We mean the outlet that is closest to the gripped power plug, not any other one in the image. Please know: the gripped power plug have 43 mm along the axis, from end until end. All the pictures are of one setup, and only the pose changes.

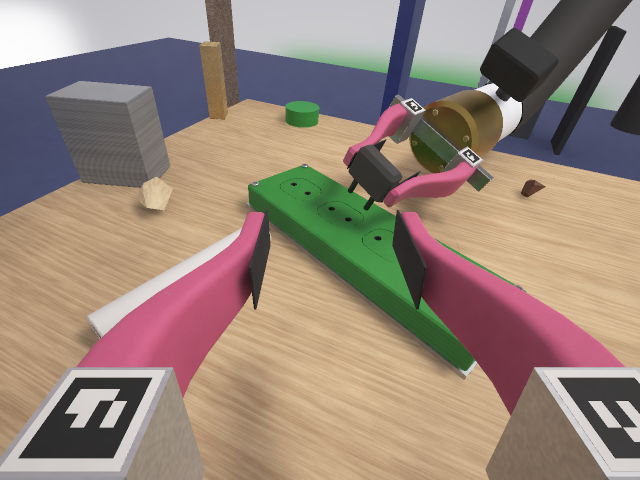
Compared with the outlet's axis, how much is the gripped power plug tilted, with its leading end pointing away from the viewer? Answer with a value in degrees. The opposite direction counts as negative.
+14
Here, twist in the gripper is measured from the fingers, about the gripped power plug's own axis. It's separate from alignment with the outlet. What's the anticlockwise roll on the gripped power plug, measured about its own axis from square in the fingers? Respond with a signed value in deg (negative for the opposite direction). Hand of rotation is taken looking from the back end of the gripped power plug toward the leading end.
-2
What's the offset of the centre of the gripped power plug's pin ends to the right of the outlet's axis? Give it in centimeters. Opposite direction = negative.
+1.2
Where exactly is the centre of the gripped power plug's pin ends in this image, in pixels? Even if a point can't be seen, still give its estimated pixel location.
[357, 200]
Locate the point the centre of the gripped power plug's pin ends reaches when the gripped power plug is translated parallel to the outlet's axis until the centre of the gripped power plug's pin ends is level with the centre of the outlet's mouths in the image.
[355, 215]
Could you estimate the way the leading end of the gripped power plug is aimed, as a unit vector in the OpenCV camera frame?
[-0.30, 0.54, 0.79]

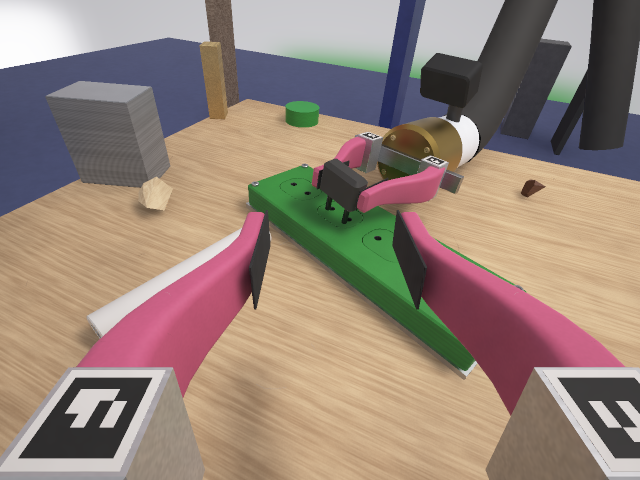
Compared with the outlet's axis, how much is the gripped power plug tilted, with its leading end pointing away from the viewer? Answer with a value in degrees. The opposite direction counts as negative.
+5
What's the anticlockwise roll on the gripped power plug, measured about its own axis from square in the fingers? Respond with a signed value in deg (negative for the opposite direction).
-6
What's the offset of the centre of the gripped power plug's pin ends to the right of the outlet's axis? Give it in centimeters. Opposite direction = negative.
-0.3
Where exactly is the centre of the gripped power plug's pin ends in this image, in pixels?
[335, 215]
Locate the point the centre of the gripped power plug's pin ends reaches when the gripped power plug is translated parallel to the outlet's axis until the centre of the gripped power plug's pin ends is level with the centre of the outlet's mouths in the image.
[335, 217]
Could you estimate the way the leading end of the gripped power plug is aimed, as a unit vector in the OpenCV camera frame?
[-0.13, 0.70, 0.70]

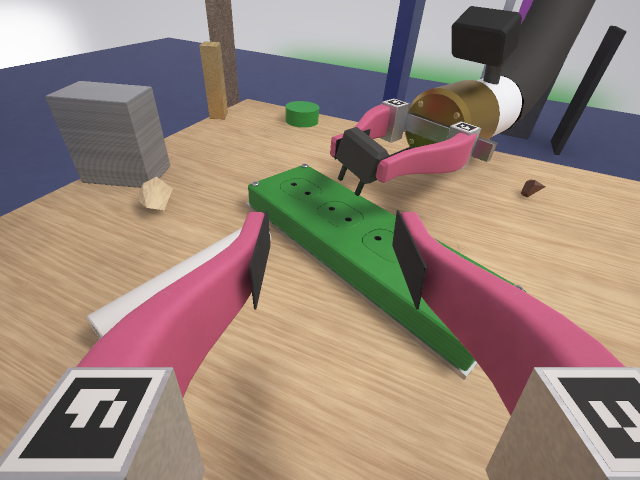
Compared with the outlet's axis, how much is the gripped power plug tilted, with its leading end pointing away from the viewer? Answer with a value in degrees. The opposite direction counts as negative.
+9
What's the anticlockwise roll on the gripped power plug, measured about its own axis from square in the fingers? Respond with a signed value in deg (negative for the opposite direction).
+2
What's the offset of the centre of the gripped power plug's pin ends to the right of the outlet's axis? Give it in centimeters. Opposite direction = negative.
+0.4
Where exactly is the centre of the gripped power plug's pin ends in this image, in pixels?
[348, 186]
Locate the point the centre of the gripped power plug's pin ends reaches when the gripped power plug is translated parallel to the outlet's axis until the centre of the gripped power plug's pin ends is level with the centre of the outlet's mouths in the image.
[345, 211]
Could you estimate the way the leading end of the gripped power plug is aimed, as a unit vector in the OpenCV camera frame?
[-0.24, 0.63, 0.74]
